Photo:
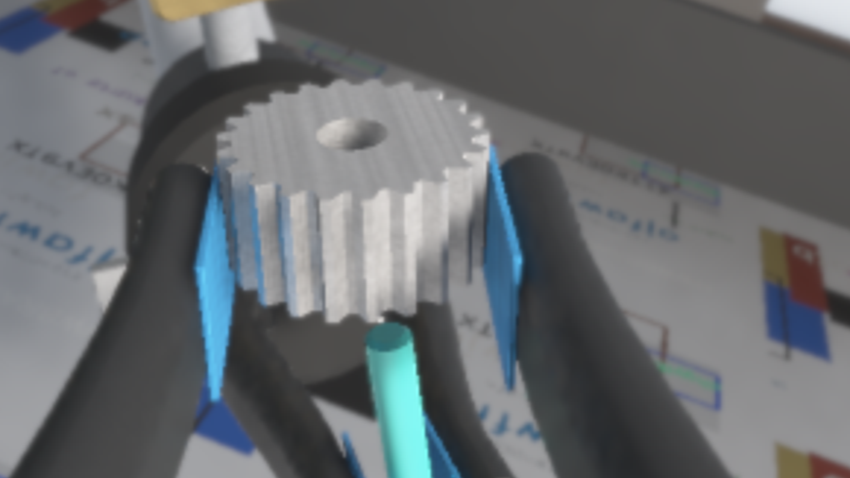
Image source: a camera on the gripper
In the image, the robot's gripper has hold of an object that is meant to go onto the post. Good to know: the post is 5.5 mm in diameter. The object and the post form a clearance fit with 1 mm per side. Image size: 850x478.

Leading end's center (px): (357, 247)
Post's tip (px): (387, 332)
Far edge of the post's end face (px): (385, 322)
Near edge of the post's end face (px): (388, 342)
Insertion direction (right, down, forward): [0.13, 0.86, 0.49]
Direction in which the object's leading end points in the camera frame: [0.04, 0.87, 0.49]
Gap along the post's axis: 11.9 mm
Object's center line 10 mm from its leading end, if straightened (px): (344, 168)

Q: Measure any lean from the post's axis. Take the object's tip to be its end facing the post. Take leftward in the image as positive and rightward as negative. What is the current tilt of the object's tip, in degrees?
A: 6°

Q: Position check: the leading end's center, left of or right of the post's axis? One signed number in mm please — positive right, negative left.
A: -1.9

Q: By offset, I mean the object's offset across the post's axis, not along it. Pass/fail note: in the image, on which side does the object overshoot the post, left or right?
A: Left
